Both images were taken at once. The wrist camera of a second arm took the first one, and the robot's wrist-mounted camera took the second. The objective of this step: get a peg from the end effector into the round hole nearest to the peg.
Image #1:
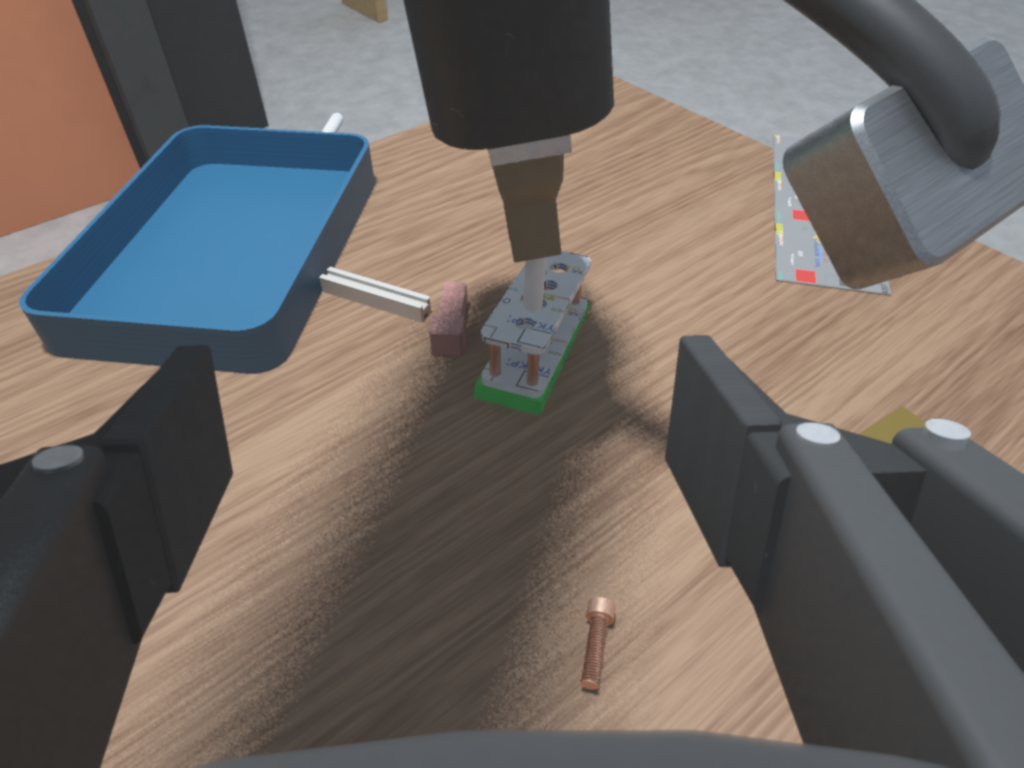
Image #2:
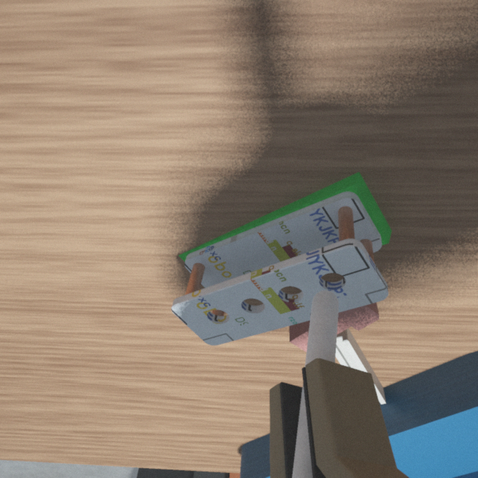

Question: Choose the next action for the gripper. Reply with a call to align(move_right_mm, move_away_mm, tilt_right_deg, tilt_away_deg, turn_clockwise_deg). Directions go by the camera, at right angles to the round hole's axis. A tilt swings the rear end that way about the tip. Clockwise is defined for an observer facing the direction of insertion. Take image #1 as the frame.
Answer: align(-2.6, -0.3, -2, -4, 0)
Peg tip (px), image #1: x=532, y=310
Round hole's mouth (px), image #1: x=525, y=323
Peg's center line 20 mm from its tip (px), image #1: x=535, y=267
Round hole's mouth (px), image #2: x=332, y=281
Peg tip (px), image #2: x=326, y=293
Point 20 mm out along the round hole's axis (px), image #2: x=333, y=332
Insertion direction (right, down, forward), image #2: [0.13, -0.69, 0.71]
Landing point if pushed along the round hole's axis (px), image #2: x=326, y=278
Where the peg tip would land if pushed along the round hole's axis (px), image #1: x=531, y=323
